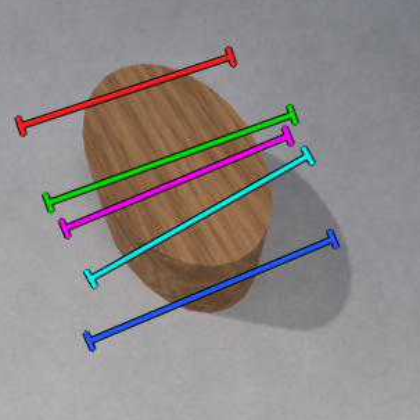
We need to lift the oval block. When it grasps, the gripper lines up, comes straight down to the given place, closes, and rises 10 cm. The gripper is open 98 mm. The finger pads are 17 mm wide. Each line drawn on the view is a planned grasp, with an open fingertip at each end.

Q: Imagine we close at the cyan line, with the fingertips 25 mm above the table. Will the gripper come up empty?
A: No.
